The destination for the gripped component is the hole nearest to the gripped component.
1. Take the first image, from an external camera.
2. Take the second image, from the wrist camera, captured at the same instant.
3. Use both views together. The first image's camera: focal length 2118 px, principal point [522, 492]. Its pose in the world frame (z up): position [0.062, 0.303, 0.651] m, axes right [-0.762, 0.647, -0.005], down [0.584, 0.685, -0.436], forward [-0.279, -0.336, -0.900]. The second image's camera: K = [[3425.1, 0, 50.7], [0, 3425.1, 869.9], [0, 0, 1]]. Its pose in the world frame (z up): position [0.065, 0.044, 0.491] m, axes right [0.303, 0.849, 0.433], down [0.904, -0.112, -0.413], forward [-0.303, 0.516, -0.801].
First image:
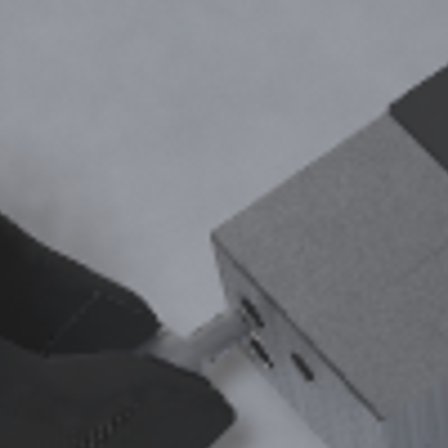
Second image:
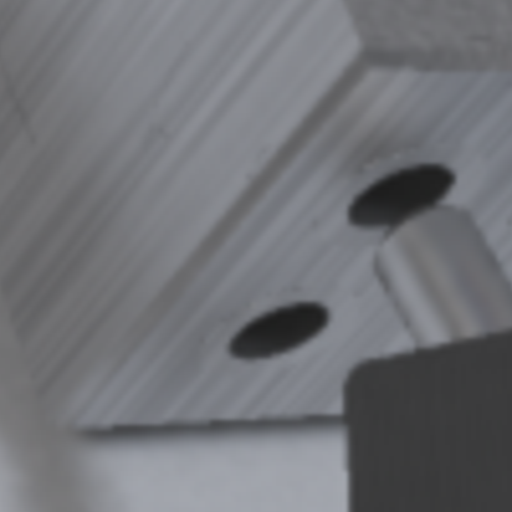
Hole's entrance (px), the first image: [252, 313]
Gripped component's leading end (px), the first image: [242, 320]
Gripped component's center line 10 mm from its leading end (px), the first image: [189, 356]
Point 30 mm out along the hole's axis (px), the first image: [89, 427]
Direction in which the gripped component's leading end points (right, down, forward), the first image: [0.72, -0.56, 0.41]
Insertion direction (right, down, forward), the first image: [0.76, -0.58, 0.28]
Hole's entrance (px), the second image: [400, 196]
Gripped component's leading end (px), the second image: [415, 230]
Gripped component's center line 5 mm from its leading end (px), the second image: [460, 308]
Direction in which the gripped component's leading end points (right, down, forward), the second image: [-0.40, -0.84, 0.37]
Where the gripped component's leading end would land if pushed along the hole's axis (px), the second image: [401, 195]
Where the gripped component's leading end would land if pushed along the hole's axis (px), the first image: [252, 312]
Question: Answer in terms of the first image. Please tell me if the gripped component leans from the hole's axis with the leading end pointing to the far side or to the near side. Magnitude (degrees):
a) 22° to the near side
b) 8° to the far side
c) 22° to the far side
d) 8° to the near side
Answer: b
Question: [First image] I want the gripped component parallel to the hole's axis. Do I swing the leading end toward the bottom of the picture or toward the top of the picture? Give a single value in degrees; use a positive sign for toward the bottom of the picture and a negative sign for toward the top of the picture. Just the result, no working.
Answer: -1
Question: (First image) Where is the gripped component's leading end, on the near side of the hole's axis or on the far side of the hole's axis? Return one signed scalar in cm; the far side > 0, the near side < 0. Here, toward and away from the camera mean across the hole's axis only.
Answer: 0.00
